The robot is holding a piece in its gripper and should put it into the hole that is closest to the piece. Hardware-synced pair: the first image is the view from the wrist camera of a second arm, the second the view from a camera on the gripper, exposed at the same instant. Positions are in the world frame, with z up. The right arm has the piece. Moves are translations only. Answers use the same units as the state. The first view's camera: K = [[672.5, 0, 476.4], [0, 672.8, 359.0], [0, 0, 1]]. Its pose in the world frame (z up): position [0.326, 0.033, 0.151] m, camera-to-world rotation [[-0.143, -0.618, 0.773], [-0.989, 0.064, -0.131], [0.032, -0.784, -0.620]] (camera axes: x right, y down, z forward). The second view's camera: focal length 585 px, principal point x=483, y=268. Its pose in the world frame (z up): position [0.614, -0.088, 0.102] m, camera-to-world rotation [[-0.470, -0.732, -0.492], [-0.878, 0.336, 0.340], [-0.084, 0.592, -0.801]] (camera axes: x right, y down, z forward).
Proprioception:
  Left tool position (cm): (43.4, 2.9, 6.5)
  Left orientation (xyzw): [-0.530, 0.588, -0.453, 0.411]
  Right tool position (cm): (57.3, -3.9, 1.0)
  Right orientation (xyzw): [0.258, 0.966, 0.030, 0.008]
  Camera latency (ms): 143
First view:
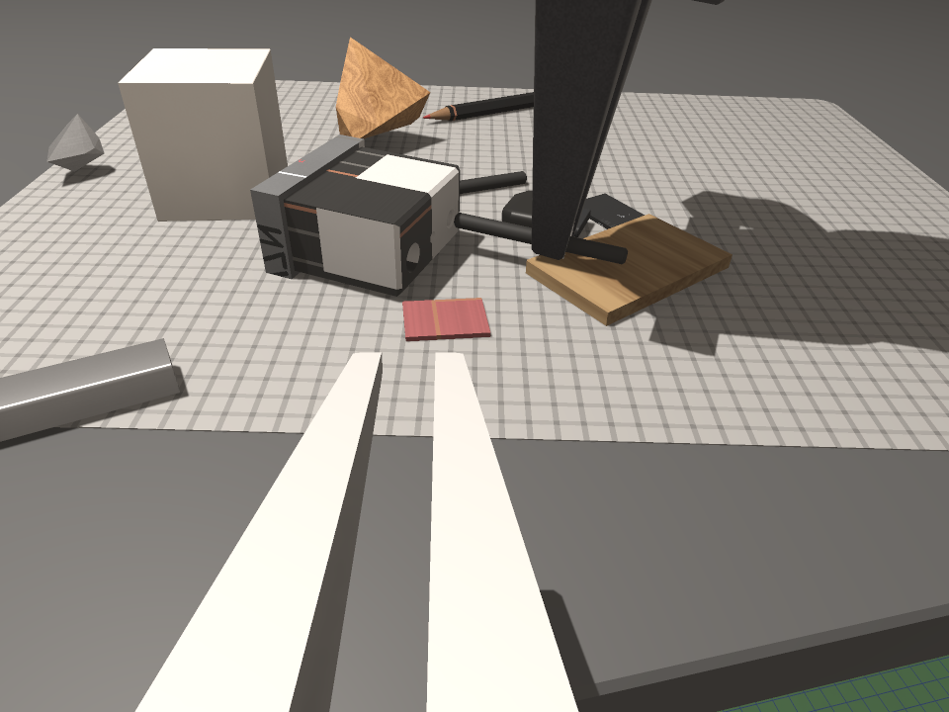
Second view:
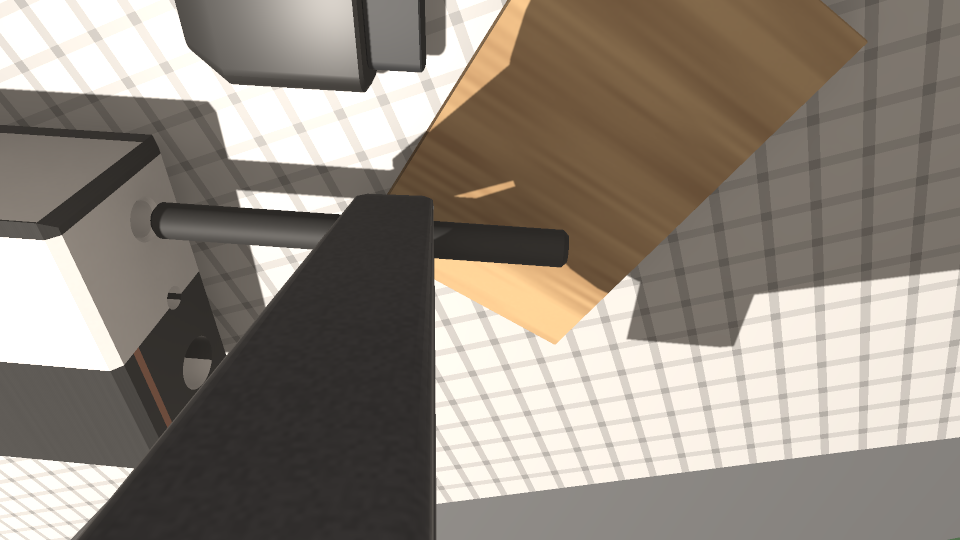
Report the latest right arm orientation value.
[0.258, 0.966, 0.030, 0.008]

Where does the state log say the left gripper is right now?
(43.4, 2.9, 6.5)
